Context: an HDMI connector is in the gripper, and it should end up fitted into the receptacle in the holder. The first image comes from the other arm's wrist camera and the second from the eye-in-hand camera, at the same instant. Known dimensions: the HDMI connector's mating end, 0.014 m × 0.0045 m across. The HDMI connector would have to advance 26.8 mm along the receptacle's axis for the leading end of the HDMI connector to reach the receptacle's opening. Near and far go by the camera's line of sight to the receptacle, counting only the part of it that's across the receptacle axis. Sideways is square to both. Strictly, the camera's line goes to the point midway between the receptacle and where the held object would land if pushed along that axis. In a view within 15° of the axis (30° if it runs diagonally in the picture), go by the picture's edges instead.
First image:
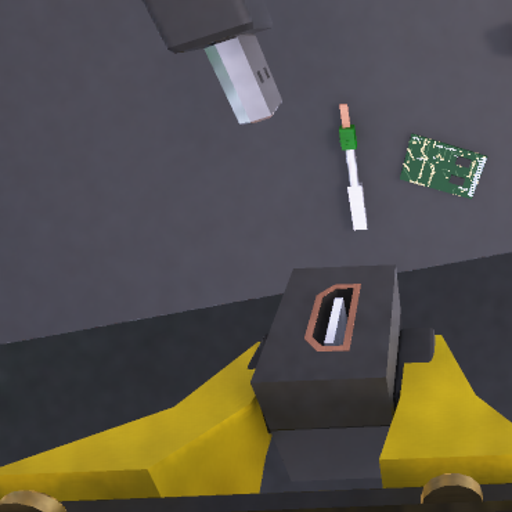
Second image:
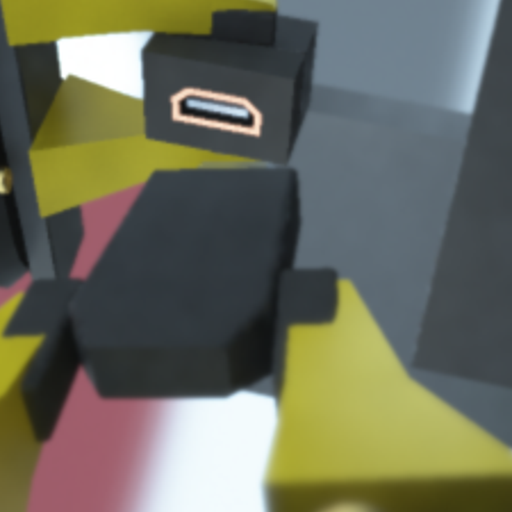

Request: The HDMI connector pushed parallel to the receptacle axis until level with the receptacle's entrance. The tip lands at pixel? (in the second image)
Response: [275, 89]

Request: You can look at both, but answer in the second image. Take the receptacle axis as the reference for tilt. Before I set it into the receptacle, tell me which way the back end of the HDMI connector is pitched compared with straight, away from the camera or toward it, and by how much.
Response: Toward the camera by 14°

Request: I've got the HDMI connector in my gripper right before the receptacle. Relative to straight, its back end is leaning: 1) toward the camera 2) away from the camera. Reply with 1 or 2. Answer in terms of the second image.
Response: 1

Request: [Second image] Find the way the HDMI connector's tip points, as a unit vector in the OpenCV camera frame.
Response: [0.04, -0.52, 0.86]

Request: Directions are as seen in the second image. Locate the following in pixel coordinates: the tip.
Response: [236, 174]

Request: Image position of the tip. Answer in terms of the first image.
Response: [262, 114]

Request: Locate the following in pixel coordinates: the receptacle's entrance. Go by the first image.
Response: [333, 315]

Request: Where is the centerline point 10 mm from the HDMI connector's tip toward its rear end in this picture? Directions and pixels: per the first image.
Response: [225, 30]

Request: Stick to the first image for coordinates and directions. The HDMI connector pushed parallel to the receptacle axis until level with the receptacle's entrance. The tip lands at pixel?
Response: [304, 278]

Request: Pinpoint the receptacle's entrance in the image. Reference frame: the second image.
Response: [216, 110]

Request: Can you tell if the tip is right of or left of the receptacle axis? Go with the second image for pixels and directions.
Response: Right

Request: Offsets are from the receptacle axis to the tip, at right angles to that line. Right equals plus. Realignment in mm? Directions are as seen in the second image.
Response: -7.6 mm

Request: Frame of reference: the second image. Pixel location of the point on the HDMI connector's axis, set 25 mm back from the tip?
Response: [207, 251]

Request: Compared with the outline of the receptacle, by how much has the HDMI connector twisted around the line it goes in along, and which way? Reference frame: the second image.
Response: Anticlockwise, 10°.

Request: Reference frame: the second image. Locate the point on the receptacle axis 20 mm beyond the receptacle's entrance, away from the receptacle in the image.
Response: [183, 171]

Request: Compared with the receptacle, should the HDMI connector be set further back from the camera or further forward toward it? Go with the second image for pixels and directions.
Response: Further back

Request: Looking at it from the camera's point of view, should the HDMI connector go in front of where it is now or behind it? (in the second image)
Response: behind

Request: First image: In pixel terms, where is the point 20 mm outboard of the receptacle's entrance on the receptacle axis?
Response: [305, 193]
